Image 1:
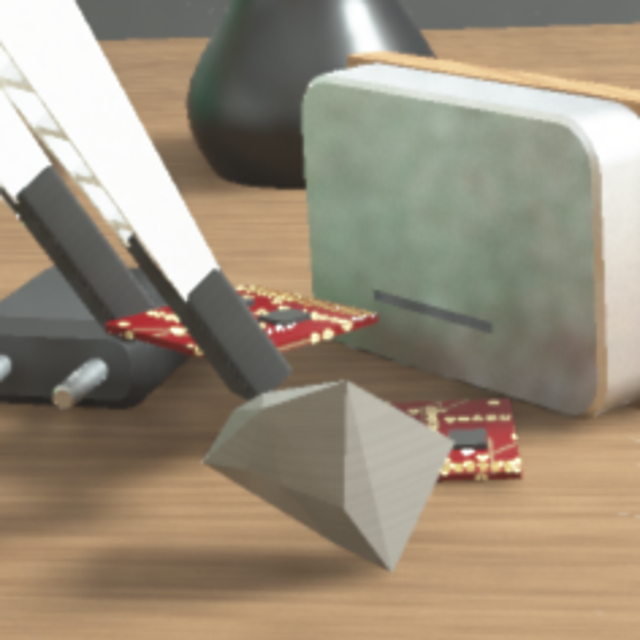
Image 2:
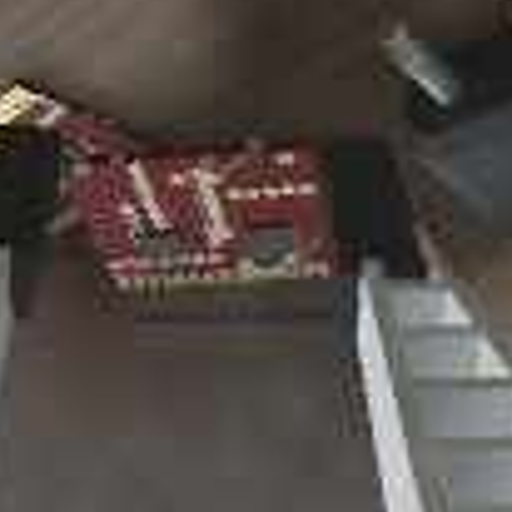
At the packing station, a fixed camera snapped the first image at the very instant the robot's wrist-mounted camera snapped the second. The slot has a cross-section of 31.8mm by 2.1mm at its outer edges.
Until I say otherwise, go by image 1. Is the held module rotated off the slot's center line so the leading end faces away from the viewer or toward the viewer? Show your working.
If it were straight, the held module would be seen about 53° from end-on
It's seen about 46° from end-on
Its rear end leans 53 - 46 = 7° toward the viewer, so its leading end points away from the viewer
So: away
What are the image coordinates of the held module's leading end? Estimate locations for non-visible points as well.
[313, 302]
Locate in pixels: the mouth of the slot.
[431, 311]
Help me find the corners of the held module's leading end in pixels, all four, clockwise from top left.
[251, 283], [379, 313], [379, 322], [251, 292]
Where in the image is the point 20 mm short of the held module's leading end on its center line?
[231, 325]
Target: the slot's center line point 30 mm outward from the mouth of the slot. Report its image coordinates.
[304, 349]
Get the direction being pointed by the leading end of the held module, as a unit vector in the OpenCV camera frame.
[0.73, -0.14, 0.67]
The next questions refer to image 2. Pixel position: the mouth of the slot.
[232, 317]
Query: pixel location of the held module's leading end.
[228, 278]
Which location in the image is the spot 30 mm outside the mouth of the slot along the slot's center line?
[220, 221]
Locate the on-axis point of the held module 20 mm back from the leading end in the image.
[202, 211]
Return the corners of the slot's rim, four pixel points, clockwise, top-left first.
[133, 312], [332, 308], [332, 320], [133, 324]
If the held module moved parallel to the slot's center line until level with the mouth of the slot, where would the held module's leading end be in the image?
[239, 359]
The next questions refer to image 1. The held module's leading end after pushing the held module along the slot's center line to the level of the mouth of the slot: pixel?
[425, 270]
